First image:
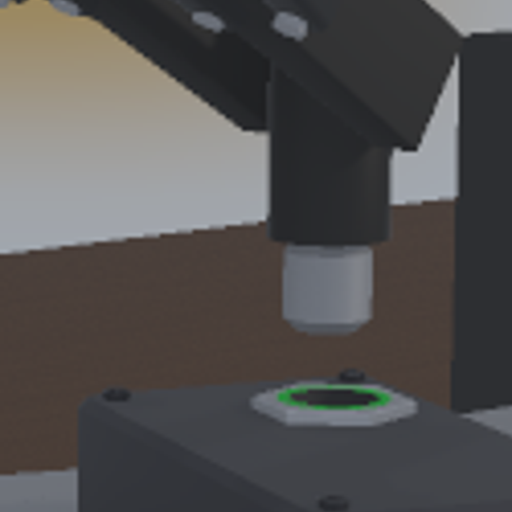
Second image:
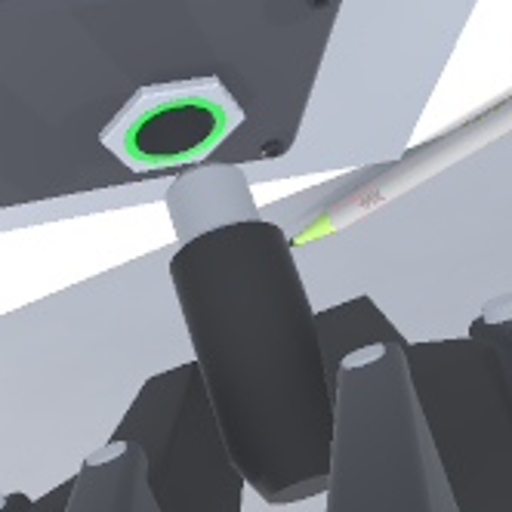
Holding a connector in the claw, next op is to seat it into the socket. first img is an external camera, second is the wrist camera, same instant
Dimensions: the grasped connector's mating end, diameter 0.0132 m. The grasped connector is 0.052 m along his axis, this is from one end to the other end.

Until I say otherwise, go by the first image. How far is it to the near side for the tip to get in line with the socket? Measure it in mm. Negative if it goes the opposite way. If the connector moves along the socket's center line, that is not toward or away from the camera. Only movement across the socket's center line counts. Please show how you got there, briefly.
The first image: tip at (326, 328), socket at (334, 397)
The second image: tip at (201, 178), socket at (175, 131)
Let g be the gap along the axis, d the offset away from the first image's camera, and s the offset to the right in the first image
s ≈ -1.3 mm
In the first image it looks 10.4 mm out along the axis: 0.98 g + 0.2 d = 10.4
In the second image it looks 1.6 mm across the axis (right is positive): 0.75 d - 0.66 s = 1.6
Solving: g = 10.4 mm, d = 1.0 mm
So: +1.0
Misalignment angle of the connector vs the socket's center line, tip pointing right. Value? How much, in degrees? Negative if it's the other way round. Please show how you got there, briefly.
Tip at (326, 328)
30 mm back along its center line: (330, 130)
If it were straight, that would be at (330, 130)
The difference has a component of 0.0 px left
At about 6.79 px/mm, that's 0.0 / 6.79 = 0.0 mm
Its back end leans asin(0.0 / 30) = 0° that way
So: 0
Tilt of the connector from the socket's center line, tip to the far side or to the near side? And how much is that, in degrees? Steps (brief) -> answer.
If it were straight, the connector would be seen about 79° from end-on
It's seen about 79° from end-on
Its back end leans 79 - 79 = 0°
So: 0°
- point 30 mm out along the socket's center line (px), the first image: (338, 201)
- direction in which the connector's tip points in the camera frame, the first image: [0.01, 0.98, 0.21]
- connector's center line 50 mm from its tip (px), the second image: (302, 474)
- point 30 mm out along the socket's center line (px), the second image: (228, 290)
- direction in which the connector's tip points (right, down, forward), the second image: [-0.31, -0.89, 0.34]
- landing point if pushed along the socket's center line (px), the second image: (184, 127)
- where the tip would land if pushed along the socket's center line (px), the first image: (325, 396)
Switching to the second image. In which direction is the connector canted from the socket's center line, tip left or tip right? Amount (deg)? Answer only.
0°
